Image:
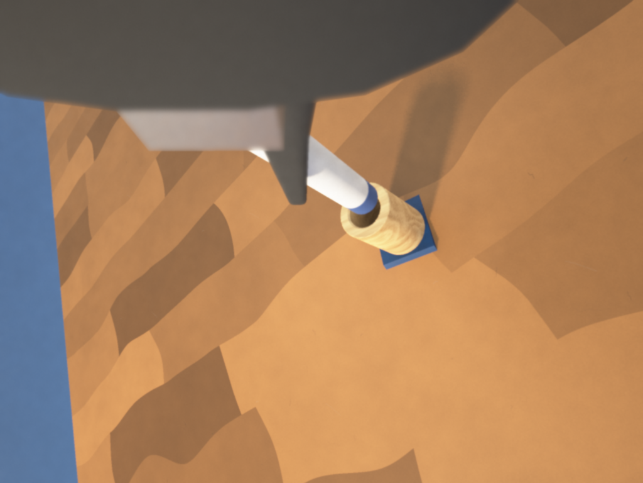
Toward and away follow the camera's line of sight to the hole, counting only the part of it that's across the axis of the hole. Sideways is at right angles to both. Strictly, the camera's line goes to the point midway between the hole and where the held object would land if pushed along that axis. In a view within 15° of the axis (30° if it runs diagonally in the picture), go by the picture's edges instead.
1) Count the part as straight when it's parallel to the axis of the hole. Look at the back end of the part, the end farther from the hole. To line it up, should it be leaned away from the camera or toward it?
Away
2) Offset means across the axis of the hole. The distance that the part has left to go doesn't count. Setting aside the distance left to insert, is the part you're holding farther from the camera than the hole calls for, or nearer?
Nearer
